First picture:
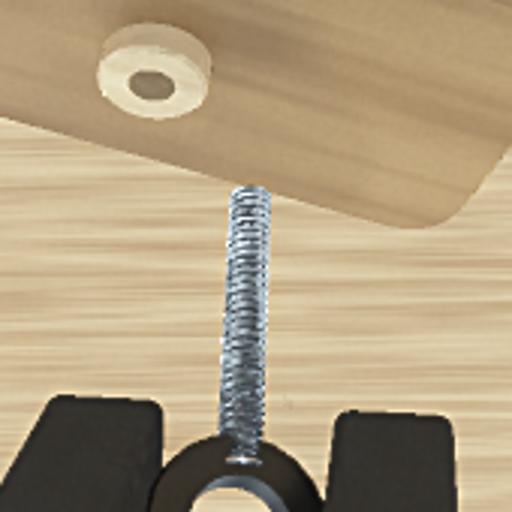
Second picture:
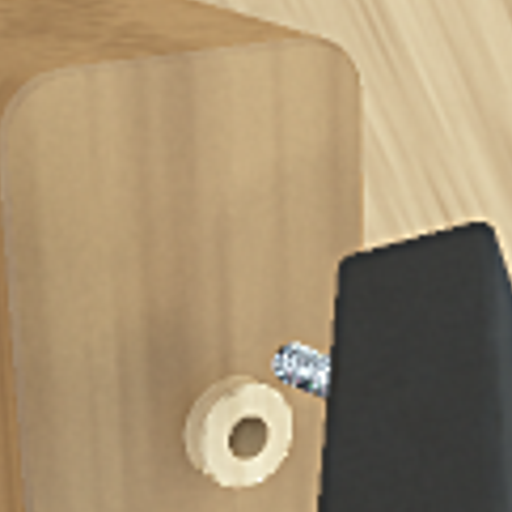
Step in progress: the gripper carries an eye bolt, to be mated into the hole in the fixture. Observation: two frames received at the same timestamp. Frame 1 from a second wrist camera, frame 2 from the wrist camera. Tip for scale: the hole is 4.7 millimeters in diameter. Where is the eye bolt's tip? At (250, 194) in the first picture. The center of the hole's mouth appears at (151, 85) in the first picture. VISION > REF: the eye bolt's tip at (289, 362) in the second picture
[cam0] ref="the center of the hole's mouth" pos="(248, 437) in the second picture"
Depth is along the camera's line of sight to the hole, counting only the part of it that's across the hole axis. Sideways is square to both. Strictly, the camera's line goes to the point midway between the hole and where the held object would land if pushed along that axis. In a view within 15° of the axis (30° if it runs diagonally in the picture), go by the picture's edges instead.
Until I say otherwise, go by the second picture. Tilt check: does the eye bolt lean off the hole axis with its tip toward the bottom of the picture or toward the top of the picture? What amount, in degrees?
Down, 3.9 degrees

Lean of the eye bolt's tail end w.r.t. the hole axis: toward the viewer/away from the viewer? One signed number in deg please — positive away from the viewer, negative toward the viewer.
-3.0

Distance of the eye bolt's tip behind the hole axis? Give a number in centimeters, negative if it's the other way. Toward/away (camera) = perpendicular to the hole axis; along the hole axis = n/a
-0.77

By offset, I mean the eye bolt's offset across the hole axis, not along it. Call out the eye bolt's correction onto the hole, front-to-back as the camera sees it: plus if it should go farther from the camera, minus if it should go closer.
+7.7 mm
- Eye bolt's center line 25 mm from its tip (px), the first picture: (239, 456)
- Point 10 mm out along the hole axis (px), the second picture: (301, 469)
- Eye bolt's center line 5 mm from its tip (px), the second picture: (317, 373)
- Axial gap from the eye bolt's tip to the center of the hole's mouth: 1.01 cm
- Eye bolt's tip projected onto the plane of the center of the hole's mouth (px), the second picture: (235, 333)
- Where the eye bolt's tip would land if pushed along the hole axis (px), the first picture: (262, 110)

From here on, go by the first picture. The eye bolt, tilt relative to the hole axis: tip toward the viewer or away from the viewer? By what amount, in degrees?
Toward, 1.0 degrees

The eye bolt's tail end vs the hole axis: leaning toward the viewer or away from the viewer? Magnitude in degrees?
Away, 1.0 degrees
